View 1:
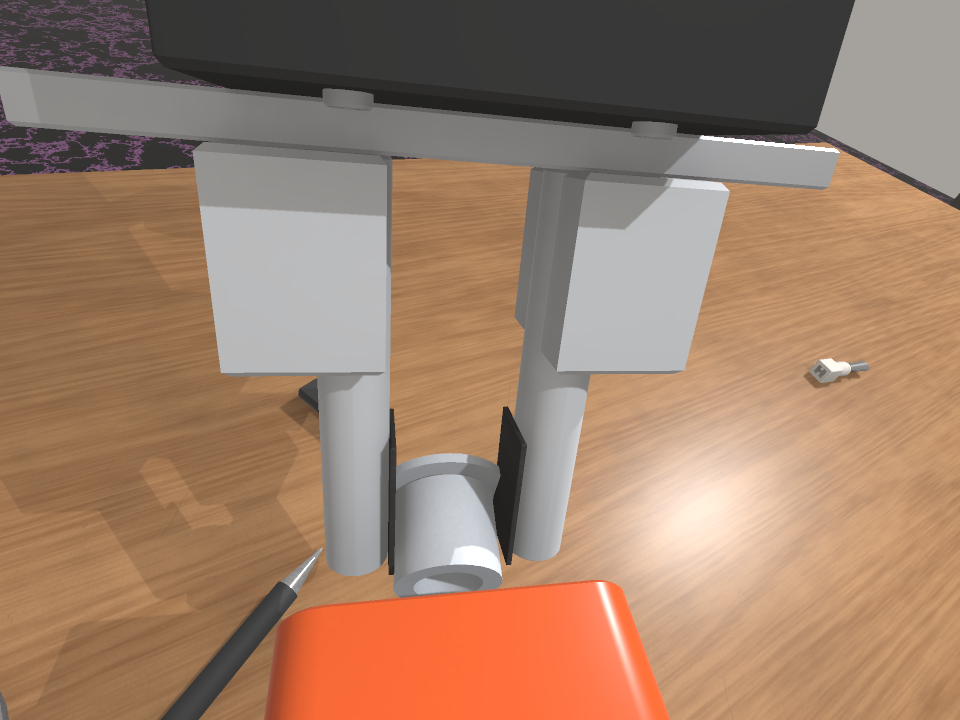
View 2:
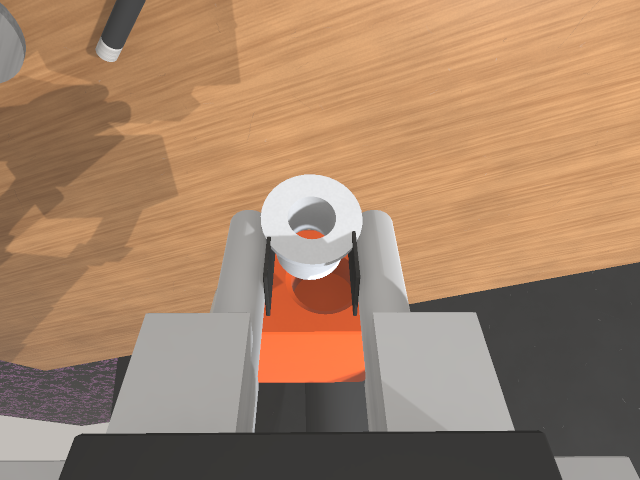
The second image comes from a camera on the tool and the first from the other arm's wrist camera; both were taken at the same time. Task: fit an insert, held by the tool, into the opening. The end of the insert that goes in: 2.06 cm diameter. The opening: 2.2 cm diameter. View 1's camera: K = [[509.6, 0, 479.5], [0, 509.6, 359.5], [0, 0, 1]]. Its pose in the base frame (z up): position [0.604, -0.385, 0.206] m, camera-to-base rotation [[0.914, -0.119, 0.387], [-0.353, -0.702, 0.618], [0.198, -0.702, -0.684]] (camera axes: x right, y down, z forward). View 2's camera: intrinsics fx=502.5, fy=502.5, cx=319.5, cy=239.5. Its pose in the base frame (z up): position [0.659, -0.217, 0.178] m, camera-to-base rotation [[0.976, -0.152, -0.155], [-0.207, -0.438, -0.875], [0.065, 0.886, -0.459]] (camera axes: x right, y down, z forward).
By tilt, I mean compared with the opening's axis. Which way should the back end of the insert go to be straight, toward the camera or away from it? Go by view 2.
Away from the camera, by 7°.
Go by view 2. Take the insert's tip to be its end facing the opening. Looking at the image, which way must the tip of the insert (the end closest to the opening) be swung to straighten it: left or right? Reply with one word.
right
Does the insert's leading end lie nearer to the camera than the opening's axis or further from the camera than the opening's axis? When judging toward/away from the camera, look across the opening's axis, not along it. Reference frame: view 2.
Further
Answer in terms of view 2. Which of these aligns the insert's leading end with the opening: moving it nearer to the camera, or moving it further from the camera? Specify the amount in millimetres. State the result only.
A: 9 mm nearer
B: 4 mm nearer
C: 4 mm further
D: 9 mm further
B
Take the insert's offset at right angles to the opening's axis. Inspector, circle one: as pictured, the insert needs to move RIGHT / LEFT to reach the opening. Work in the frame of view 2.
Right
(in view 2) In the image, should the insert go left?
No
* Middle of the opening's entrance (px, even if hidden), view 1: (487, 640)
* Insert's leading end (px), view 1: (448, 585)
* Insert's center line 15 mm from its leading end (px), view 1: (444, 512)
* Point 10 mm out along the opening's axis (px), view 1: (478, 582)
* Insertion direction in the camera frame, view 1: [0.15, 0.65, -0.75]
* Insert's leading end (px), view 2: (309, 248)
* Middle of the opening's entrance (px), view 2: (325, 277)
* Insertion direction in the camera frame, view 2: [-0.01, 0.54, 0.84]
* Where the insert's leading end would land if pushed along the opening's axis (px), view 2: (309, 267)
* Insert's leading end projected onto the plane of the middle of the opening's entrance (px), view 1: (455, 653)
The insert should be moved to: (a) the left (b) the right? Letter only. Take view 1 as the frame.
b
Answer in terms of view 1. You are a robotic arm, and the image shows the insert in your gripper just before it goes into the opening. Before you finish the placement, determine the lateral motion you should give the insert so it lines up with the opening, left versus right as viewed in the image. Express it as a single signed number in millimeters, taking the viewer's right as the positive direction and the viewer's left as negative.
+6 mm
